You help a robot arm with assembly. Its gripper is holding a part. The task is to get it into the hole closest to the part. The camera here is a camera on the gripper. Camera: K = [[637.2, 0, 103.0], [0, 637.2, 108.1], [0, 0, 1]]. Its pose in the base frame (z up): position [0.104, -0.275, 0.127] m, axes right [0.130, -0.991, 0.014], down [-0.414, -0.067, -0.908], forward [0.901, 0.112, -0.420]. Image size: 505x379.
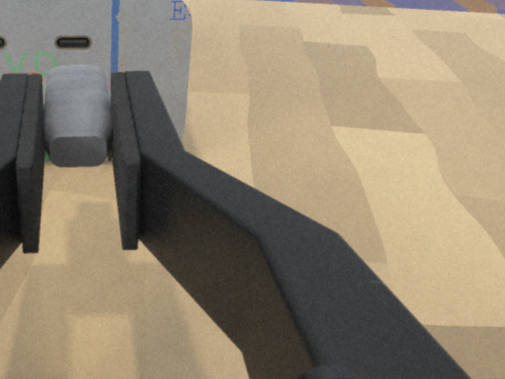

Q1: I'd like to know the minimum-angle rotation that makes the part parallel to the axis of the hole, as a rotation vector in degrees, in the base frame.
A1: [0, 0, 0]
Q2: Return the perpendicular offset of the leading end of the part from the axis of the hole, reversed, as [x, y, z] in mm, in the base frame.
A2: [-0.1, 0.6, -0.6]
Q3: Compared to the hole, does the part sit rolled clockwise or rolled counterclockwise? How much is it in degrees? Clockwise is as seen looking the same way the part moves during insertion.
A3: counterclockwise, 1.1°
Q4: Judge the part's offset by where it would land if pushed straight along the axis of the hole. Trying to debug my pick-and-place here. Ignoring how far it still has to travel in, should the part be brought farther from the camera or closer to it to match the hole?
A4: Farther
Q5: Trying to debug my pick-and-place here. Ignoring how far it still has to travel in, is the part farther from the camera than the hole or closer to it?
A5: Closer
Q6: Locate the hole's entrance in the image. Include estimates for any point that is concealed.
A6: (73, 42)
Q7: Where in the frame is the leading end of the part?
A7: (76, 69)
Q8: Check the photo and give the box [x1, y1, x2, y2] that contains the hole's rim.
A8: [56, 37, 89, 47]
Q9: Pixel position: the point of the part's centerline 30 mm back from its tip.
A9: (77, 130)
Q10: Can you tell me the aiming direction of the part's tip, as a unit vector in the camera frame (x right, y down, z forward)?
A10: [-0.05, -0.42, 0.91]
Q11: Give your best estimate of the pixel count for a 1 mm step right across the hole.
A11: 4.0
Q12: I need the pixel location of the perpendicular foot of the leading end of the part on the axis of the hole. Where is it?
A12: (73, 72)
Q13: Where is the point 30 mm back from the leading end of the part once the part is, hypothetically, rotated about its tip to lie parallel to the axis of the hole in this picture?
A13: (77, 130)
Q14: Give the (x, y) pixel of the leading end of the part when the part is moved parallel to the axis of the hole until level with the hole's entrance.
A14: (75, 40)
